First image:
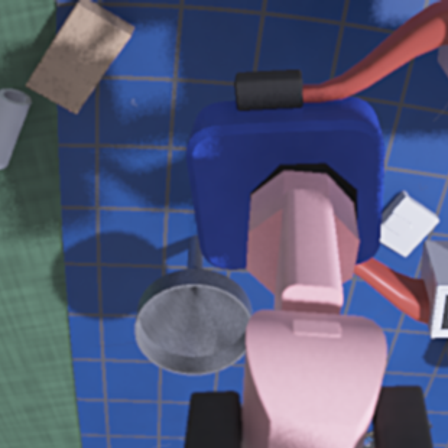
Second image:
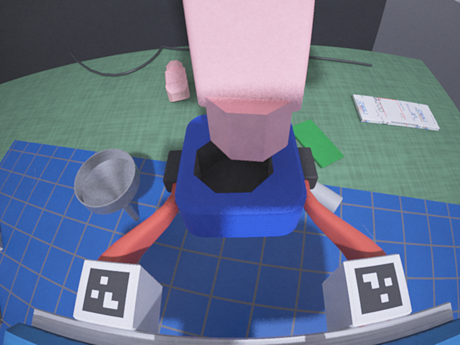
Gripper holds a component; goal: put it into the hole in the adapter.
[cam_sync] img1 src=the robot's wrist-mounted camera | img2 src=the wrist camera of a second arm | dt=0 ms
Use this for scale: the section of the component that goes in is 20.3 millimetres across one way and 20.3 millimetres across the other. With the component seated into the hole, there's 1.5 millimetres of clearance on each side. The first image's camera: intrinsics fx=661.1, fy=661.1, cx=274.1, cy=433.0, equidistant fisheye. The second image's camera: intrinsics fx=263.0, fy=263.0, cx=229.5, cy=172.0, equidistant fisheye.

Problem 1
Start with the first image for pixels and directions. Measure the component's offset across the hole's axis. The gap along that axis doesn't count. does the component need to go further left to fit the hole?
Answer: no

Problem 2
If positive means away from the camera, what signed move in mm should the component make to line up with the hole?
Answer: +5 mm

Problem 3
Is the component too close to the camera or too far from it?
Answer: Too close
